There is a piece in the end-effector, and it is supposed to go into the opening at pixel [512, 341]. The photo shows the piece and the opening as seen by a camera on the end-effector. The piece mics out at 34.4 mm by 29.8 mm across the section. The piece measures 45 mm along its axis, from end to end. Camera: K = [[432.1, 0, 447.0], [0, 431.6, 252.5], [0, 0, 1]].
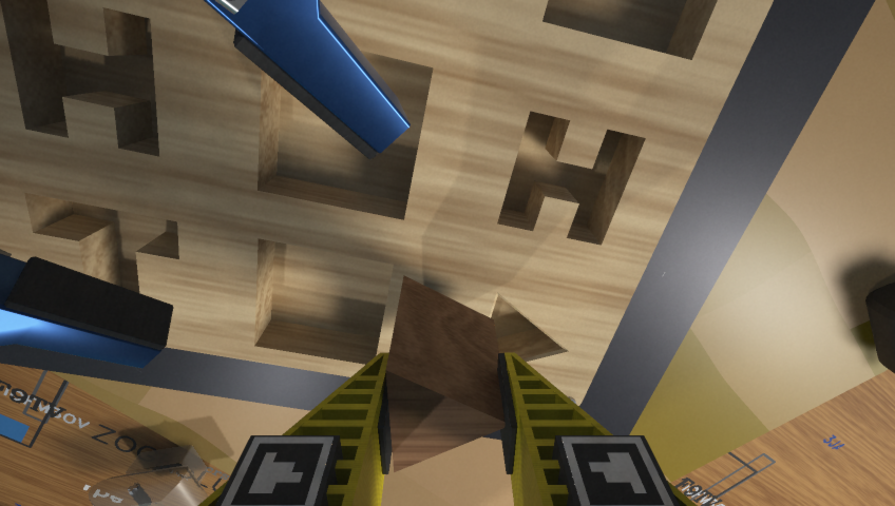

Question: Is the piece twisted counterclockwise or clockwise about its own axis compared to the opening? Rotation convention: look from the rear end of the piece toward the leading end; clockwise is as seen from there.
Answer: counterclockwise
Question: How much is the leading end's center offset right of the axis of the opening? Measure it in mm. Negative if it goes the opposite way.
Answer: -26.4
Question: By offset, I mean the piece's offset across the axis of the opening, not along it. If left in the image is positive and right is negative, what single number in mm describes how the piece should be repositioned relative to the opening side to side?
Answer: -26.4 mm
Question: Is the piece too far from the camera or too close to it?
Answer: Too close to the camera, by 19.7 mm.
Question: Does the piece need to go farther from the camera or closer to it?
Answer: Farther from the camera, by 19.7 mm.
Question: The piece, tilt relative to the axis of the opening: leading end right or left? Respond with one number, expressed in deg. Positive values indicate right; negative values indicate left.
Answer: 0
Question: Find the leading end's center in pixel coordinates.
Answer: (435, 319)
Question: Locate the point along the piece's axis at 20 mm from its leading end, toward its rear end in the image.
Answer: (433, 357)
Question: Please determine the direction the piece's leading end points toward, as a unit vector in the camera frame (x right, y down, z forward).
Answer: [0.00, -0.43, 0.90]
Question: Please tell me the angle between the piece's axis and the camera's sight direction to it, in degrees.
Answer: 34
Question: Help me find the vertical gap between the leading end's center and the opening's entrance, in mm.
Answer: 9.4
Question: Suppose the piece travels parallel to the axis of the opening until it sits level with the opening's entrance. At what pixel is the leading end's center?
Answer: (435, 304)
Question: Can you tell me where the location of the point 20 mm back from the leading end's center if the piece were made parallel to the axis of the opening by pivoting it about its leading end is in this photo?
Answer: (434, 358)
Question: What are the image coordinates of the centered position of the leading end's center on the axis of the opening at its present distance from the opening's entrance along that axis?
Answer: (515, 357)
